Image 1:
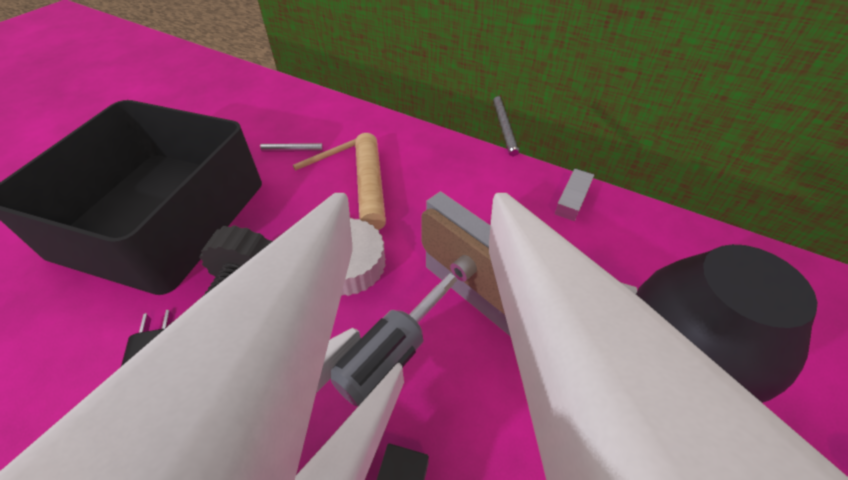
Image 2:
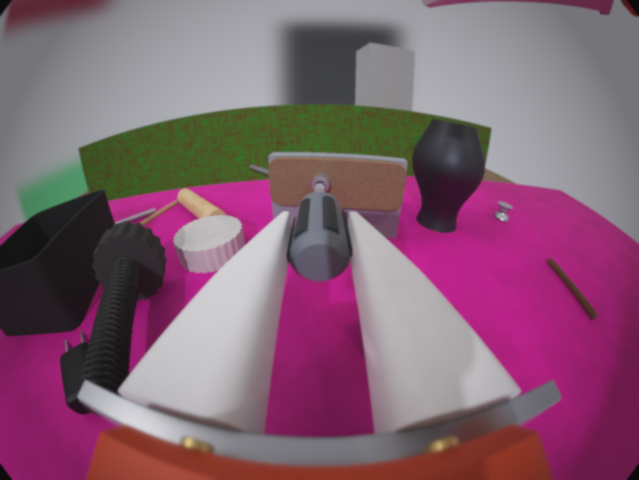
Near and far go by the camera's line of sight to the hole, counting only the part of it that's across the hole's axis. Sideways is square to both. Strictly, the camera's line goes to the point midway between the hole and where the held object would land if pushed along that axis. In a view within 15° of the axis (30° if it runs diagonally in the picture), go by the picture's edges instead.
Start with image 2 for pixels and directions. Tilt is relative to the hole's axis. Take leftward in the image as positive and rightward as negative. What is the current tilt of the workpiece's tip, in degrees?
7°
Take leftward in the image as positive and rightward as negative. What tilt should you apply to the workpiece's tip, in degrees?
-7°
